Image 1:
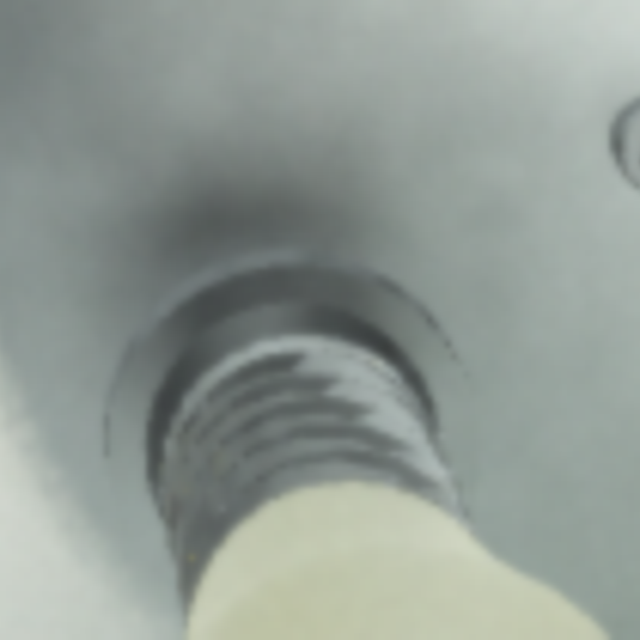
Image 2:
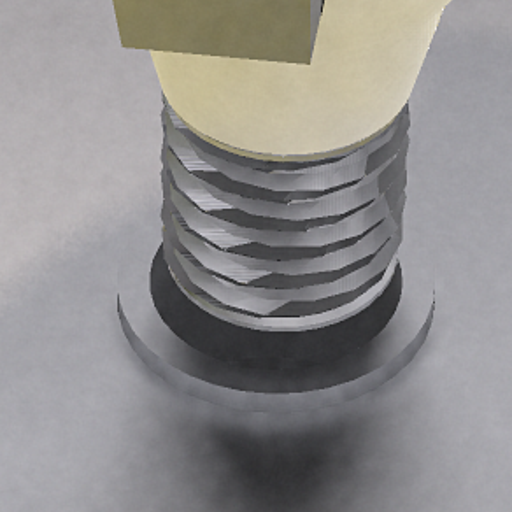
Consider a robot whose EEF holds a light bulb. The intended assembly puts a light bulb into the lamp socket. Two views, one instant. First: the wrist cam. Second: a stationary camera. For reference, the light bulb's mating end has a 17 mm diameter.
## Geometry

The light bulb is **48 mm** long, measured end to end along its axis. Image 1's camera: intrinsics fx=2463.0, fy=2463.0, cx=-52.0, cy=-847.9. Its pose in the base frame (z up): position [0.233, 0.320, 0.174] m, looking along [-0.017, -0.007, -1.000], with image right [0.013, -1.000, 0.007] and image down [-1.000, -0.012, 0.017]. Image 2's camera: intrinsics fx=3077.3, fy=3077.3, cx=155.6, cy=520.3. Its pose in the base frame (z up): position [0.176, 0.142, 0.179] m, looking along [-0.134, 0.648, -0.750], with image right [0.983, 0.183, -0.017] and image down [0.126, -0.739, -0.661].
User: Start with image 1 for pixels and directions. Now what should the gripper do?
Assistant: It's lined up and straight, so push it straight in.
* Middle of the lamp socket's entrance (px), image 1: (293, 450)
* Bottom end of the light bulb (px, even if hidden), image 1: (299, 467)
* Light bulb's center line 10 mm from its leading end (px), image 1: (327, 565)
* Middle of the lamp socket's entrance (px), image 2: (275, 279)
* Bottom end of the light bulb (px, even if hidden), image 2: (281, 253)
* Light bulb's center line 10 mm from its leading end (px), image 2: (284, 147)
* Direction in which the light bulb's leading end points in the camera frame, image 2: [0.01, 0.66, 0.75]
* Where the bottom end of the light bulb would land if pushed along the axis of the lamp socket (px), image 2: (281, 279)
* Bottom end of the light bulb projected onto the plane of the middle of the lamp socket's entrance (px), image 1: (293, 443)
